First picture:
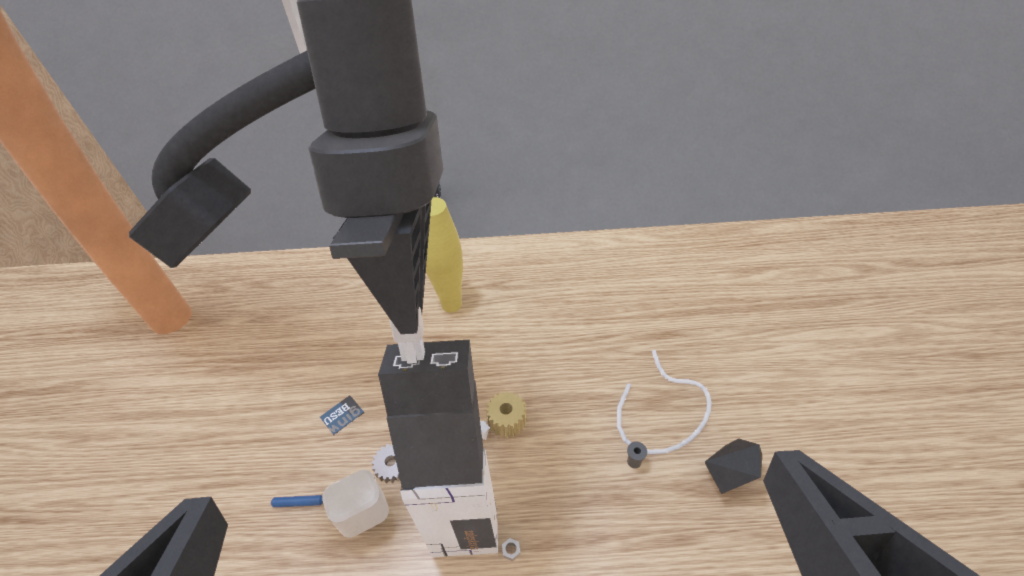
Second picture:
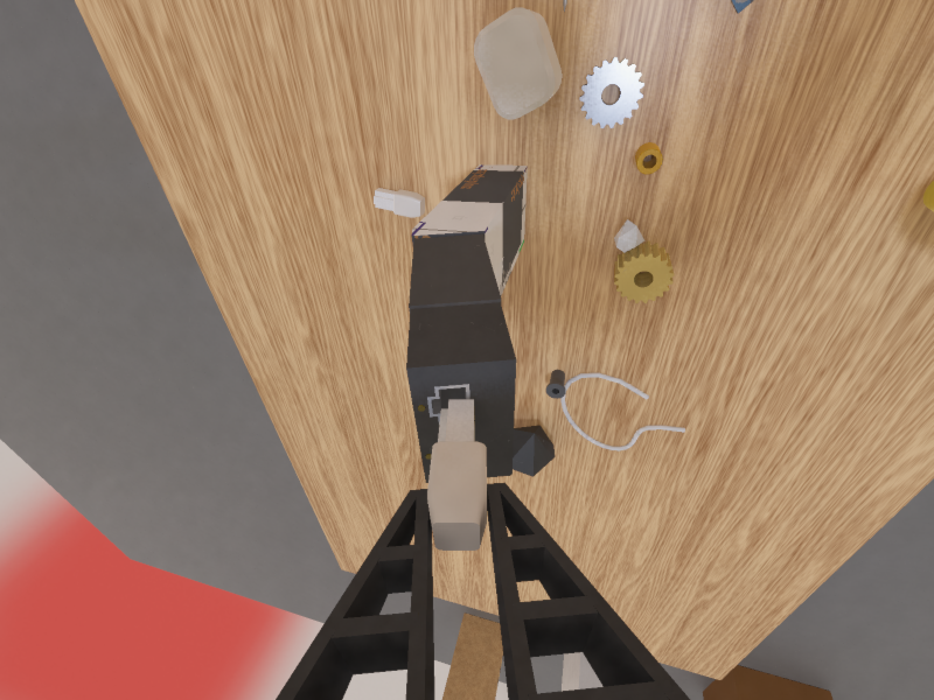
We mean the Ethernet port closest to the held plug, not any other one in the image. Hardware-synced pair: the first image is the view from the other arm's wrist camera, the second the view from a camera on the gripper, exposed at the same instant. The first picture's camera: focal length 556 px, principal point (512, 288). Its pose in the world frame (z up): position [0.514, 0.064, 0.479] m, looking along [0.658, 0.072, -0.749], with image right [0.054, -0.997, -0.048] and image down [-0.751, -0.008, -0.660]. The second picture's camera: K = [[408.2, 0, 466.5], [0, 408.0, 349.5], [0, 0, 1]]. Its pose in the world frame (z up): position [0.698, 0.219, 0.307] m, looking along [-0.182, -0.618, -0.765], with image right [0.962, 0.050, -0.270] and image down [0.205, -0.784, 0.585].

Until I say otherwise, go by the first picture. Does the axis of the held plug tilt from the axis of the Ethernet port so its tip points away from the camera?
Yes
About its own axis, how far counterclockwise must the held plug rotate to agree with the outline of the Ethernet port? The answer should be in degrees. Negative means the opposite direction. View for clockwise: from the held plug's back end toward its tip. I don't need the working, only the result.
1.0
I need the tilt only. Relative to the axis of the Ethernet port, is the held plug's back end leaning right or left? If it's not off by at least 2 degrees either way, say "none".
none
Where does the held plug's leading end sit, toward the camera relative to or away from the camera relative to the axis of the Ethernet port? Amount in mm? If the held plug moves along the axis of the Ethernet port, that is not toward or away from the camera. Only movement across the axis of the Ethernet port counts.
1 mm away
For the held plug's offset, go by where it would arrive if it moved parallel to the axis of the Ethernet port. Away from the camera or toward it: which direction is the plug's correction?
Toward the camera.
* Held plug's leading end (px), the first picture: (413, 356)
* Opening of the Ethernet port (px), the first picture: (407, 360)
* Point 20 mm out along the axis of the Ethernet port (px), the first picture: (401, 329)
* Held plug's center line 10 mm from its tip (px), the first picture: (410, 342)
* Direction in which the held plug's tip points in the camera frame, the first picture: [0.05, 0.83, 0.56]
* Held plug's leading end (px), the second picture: (462, 414)
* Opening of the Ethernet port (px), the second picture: (453, 405)
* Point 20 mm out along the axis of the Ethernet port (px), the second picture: (457, 466)
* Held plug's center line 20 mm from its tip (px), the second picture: (459, 478)
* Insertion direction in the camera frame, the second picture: [-0.07, -0.59, 0.80]
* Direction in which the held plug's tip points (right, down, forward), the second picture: [0.02, -0.61, 0.79]
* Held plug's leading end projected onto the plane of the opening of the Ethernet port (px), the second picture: (462, 412)
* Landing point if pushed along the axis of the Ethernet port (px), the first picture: (413, 357)
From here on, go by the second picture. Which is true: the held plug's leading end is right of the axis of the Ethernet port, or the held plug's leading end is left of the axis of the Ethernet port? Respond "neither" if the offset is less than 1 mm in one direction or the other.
Right
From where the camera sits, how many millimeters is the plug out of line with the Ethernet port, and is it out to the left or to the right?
2 mm, to the right
